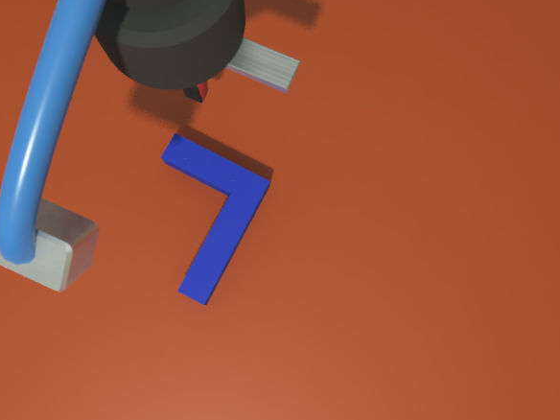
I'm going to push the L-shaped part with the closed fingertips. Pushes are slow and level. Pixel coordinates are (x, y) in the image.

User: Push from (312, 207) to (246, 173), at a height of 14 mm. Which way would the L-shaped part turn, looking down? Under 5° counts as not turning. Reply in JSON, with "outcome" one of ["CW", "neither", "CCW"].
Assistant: {"outcome": "CCW"}
